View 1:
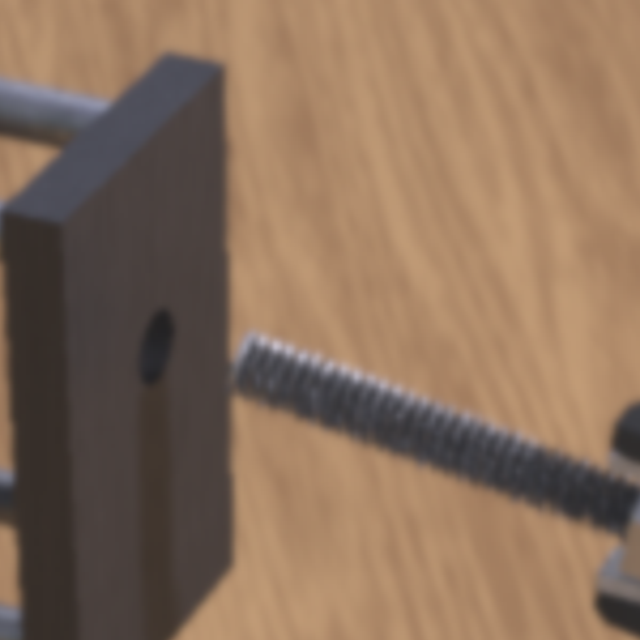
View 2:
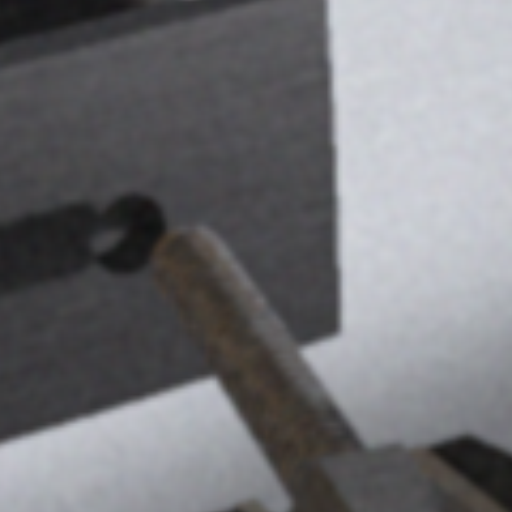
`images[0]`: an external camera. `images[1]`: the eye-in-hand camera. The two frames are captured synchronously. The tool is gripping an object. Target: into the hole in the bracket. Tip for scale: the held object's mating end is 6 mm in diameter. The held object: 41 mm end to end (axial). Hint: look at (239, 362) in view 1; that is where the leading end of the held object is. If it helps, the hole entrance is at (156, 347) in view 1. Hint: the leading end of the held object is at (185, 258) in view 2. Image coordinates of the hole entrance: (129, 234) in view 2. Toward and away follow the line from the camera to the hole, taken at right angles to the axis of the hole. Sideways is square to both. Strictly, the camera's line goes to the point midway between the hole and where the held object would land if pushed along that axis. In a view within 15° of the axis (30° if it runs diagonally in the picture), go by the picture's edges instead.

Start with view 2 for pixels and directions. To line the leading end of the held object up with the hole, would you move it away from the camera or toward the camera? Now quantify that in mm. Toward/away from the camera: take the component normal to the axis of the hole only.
0.2 mm toward
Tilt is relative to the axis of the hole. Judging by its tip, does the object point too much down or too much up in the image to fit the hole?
up
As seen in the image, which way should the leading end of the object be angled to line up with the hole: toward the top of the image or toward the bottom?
bottom
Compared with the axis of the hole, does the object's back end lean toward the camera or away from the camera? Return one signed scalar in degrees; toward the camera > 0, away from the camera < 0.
+7
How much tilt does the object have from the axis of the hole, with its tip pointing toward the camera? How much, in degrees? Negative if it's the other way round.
-7
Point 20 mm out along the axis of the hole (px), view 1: (378, 396)
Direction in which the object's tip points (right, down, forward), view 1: [-0.93, -0.35, 0.04]
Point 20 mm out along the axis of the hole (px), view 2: (264, 323)
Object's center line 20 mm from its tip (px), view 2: (273, 389)
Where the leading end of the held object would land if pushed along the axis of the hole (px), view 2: (136, 227)
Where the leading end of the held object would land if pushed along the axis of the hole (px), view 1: (154, 343)
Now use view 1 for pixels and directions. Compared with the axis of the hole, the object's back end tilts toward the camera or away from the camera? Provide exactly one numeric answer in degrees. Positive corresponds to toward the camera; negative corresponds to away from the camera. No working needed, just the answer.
-11
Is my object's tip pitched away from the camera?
No.
